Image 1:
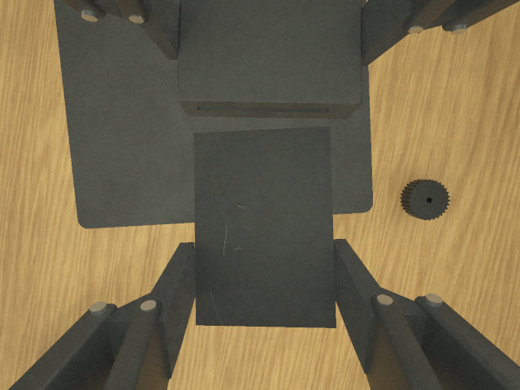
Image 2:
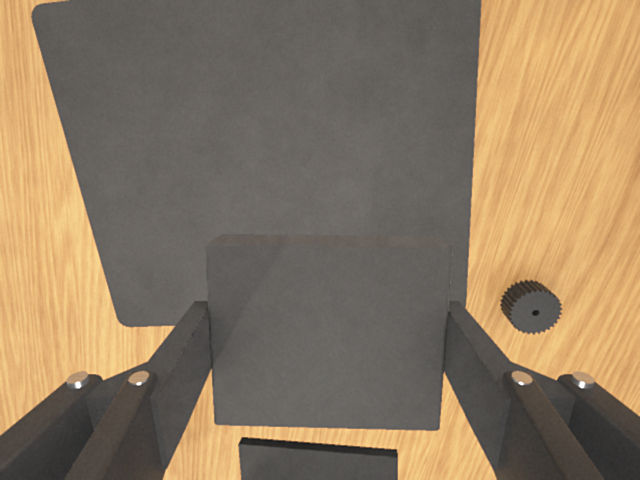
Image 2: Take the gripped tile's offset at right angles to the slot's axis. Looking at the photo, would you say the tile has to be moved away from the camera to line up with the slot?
Yes
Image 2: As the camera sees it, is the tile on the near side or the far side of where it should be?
the near side
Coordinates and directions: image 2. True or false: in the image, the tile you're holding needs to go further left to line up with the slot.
False
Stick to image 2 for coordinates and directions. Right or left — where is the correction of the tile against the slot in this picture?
Right
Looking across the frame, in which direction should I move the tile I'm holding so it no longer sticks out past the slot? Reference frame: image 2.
To the right.
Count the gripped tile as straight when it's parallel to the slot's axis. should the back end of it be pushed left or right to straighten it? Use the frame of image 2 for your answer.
left
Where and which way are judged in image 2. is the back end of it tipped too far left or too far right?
right
